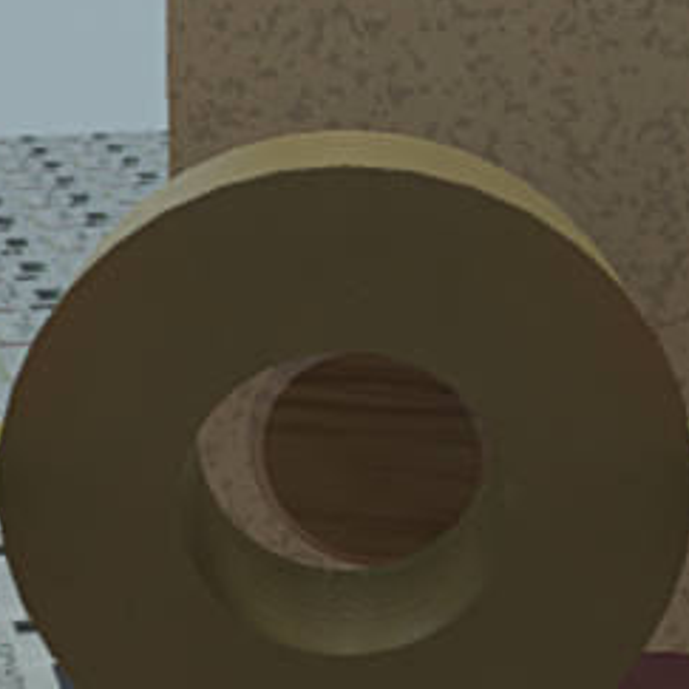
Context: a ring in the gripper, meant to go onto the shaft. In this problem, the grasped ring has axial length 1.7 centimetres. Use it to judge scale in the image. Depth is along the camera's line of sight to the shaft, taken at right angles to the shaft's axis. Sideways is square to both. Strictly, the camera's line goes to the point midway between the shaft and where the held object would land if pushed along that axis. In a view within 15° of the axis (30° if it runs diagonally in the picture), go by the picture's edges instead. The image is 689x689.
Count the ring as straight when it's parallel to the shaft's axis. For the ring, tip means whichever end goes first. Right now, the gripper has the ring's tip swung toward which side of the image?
Left
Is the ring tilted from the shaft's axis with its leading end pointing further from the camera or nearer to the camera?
Further
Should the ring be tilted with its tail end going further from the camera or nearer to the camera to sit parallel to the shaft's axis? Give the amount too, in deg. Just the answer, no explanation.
Further, 7°
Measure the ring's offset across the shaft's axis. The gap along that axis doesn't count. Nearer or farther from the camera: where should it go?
farther
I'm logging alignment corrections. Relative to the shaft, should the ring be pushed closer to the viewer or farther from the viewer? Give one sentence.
It should be pushed farther from the viewer.
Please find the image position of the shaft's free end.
(370, 457)
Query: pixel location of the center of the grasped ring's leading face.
(345, 436)
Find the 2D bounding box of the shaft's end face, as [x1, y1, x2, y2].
[263, 352, 481, 558]
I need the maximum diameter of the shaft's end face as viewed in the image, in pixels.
224 px
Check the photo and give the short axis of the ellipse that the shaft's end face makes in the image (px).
201 px
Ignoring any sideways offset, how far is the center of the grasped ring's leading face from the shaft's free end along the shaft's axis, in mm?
9.8 mm
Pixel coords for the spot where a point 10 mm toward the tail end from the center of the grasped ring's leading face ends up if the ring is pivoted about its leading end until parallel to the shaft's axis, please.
(317, 478)
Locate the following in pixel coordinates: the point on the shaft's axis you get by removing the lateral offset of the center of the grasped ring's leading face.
(346, 497)
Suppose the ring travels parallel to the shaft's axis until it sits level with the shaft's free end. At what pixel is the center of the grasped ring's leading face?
(370, 399)
